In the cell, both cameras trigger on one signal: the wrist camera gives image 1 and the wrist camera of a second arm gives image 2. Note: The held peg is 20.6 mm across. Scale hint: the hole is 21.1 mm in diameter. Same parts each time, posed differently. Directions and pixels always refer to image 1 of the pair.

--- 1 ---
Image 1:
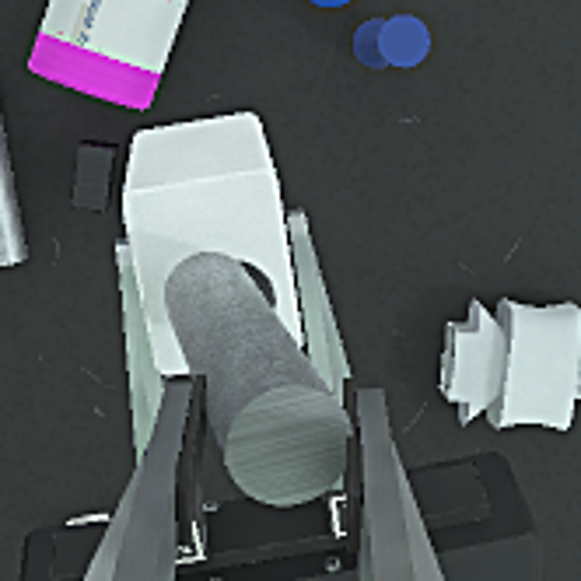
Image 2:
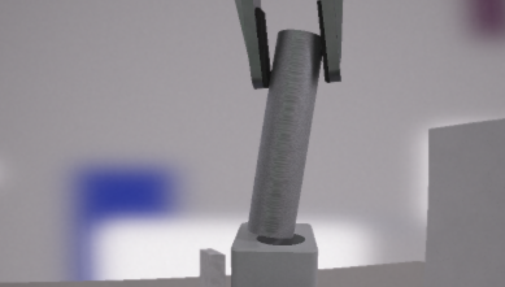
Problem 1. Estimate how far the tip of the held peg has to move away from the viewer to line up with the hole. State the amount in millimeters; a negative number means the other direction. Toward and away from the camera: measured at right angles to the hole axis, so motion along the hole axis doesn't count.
2.9
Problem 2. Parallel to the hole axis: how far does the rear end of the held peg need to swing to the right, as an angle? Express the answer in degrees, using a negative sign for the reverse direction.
-7.5
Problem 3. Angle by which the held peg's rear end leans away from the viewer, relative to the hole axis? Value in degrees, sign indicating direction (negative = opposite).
-4.6

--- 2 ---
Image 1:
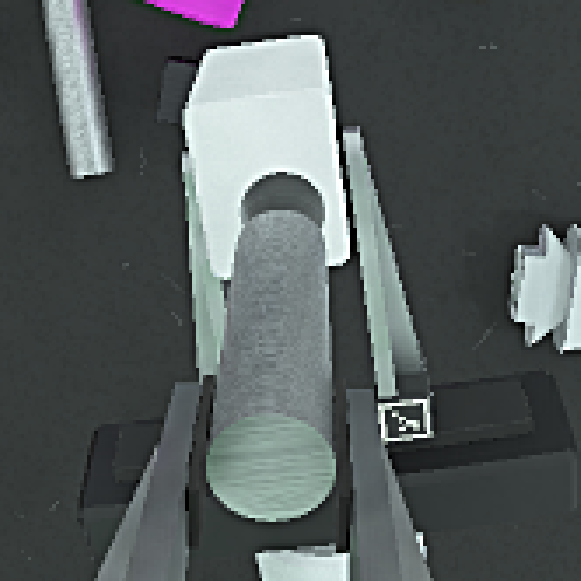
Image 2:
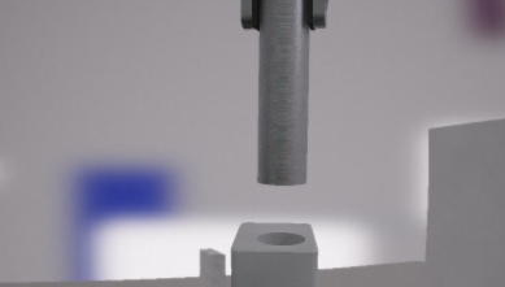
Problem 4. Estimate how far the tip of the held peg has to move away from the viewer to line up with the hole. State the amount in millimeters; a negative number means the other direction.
0.0
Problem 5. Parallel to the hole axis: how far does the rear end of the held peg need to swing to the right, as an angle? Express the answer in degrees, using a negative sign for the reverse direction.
0.0
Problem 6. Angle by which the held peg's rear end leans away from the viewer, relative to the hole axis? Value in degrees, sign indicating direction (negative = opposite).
0.0

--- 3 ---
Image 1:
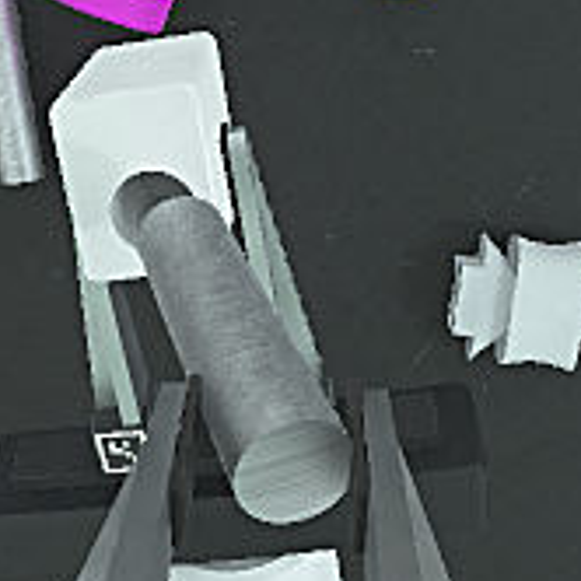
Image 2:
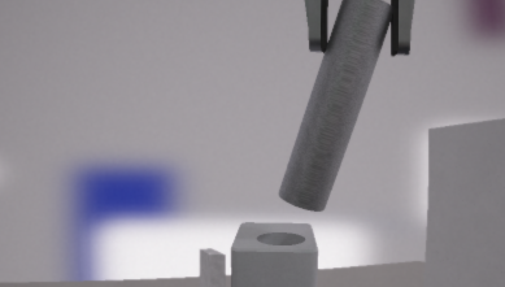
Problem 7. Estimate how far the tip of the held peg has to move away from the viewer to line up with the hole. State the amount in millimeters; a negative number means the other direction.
2.8
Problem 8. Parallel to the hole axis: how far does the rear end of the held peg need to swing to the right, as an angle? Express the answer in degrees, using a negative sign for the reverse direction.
-18.1

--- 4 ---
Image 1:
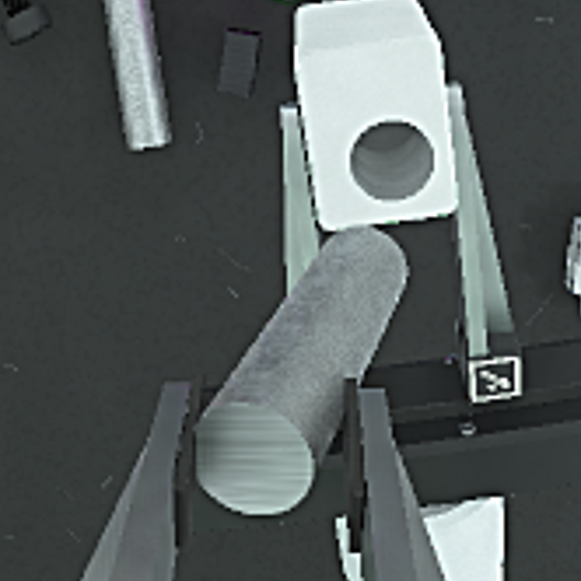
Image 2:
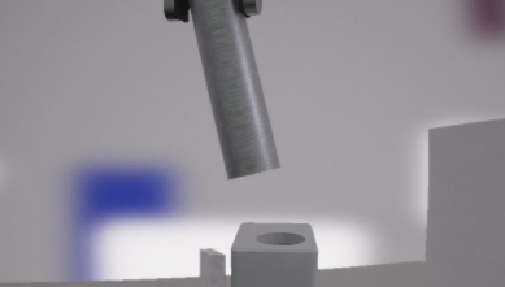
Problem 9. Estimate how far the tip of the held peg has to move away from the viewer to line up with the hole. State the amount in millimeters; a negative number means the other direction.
-13.8
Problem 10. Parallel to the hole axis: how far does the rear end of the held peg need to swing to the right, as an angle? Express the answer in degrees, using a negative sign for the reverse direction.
13.7
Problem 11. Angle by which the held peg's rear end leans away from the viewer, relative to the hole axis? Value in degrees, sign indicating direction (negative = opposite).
-5.7

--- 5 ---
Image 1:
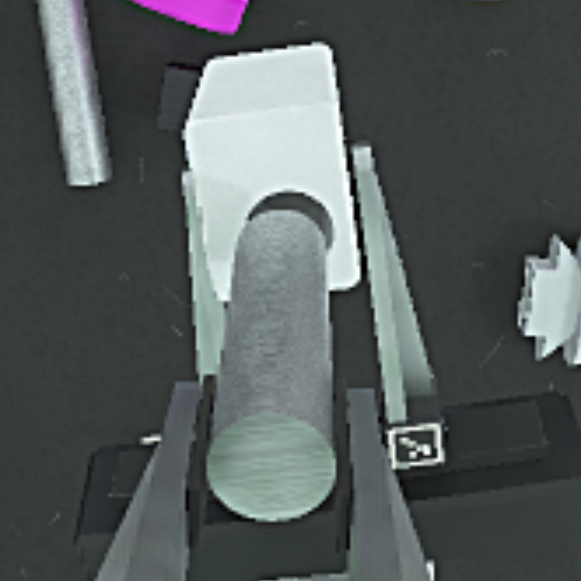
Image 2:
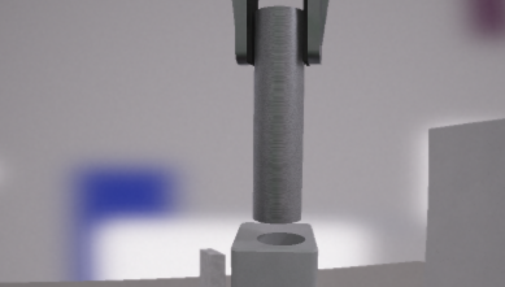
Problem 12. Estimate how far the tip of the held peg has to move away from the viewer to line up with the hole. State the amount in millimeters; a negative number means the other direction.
-0.8
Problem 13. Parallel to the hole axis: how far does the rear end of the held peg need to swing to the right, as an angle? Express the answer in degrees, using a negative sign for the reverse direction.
0.0
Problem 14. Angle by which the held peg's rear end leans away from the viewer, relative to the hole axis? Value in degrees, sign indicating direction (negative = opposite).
0.0

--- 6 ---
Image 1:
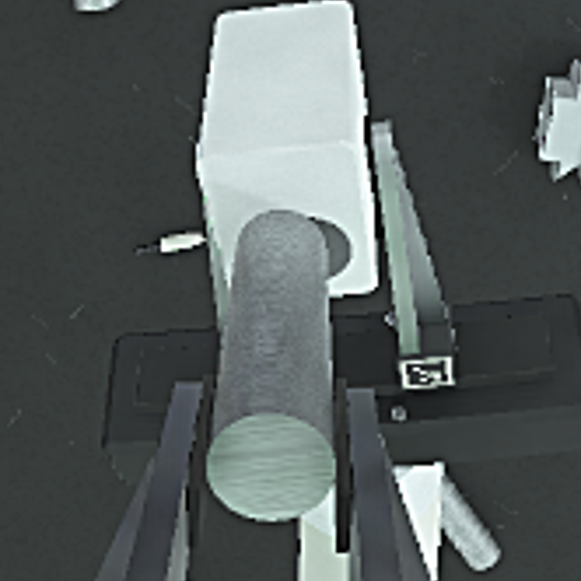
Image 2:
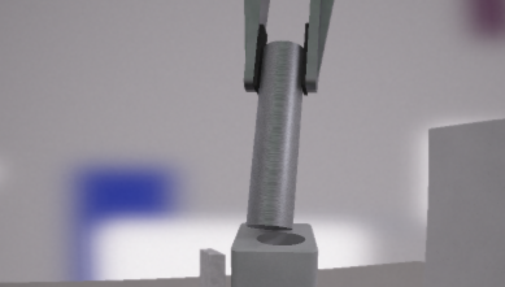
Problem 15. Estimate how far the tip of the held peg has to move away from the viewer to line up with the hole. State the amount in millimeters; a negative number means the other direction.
3.2
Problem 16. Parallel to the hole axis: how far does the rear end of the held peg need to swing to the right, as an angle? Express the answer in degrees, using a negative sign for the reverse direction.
-0.2
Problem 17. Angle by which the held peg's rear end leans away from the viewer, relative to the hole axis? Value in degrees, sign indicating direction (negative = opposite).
-20.2
